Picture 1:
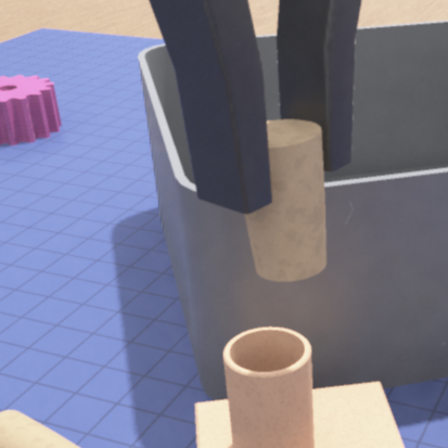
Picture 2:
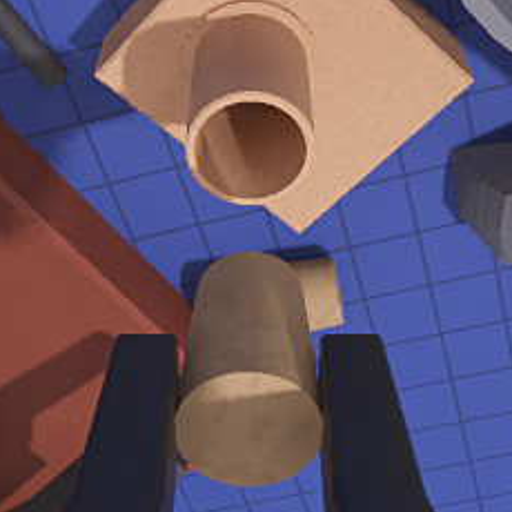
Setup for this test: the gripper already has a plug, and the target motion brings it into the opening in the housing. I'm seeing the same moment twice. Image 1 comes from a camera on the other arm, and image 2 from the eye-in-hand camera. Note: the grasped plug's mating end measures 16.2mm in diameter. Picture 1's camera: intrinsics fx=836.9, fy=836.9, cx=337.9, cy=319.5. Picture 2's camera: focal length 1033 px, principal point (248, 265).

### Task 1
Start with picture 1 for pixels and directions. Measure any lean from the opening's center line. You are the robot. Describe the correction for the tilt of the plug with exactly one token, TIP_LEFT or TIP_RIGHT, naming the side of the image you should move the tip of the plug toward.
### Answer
TIP_LEFT
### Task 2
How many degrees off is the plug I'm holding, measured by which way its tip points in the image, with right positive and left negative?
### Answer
3°
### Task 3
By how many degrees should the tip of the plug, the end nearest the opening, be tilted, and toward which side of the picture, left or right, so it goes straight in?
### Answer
3° to the left
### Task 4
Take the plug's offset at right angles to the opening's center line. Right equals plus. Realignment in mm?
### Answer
-6.2 mm
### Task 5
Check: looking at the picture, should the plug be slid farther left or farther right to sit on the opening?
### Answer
Farther left
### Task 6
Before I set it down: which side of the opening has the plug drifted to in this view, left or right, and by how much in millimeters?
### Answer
Right, 6.2 millimeters
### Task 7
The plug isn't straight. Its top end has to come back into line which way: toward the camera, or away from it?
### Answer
toward
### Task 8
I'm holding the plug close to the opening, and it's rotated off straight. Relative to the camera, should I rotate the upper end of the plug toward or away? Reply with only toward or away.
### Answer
toward
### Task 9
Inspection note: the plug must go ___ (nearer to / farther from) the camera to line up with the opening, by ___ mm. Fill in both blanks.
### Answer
Farther from, 5.8 mm
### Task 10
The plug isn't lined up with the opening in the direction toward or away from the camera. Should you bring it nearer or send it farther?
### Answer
Farther
